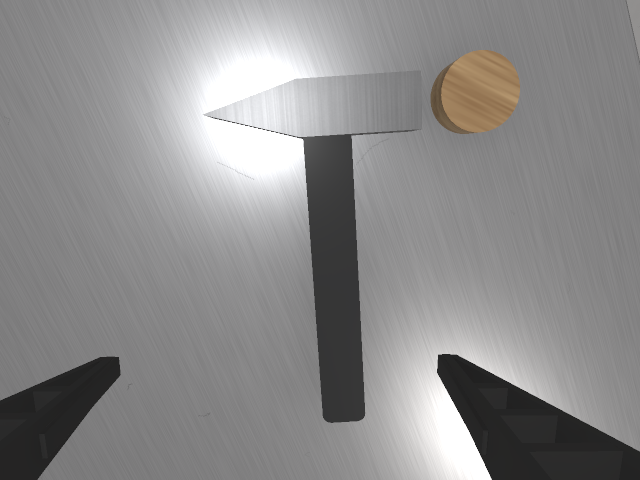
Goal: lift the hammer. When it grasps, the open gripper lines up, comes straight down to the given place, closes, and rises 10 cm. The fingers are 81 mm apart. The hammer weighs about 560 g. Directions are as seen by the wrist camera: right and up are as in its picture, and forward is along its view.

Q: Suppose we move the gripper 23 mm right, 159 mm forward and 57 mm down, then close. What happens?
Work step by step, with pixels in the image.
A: Open fingertips: (275, 384) and (405, 383)
Their height above the table: 4 mm
Way in: clear.
The fingers overlap it by 16 mm from their tips.
Width at the pads: 25 mm
Once gripped, the pads press on it head-on.
Weight: about 560 g
Center of mass: (332, 125), 154 mm horizontally from the middle of where it's gripped
That's more twist than the pads can resist.
Answer: It swings in the fingers, since they grip too far from its center of mass.

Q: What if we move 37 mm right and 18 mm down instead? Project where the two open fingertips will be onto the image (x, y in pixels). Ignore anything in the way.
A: (264, 435) and (580, 432)

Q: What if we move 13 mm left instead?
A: (69, 365) and (386, 363)

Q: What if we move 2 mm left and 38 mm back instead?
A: (8, 430) and (487, 426)

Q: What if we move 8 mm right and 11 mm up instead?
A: (150, 322) and (466, 320)
